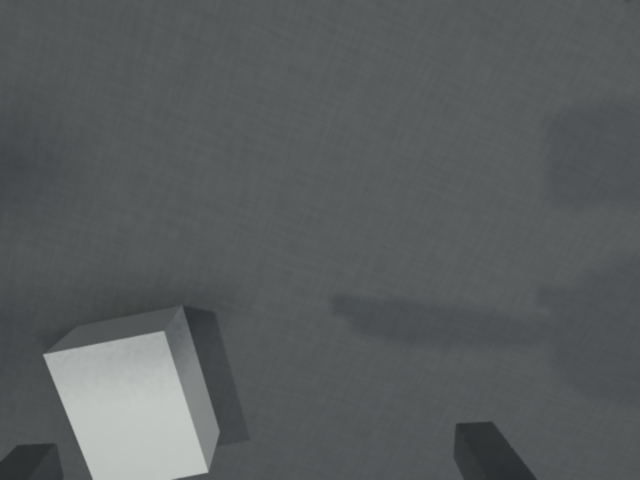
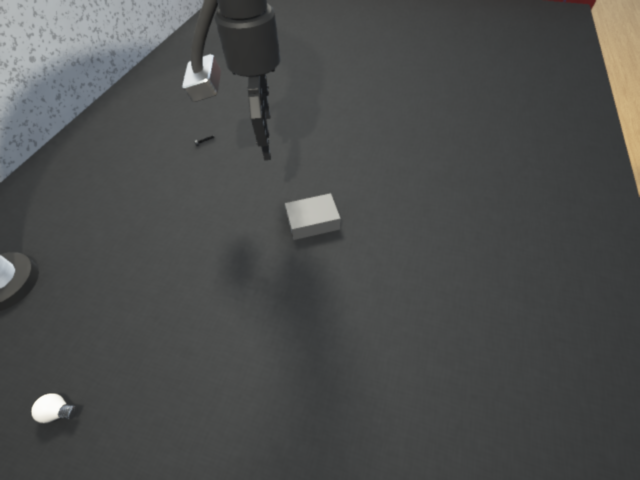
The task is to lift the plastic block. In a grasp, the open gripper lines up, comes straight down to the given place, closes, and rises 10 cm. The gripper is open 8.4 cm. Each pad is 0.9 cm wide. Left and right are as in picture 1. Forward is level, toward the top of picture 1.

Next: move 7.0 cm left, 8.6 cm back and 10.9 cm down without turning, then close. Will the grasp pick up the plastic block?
Yes
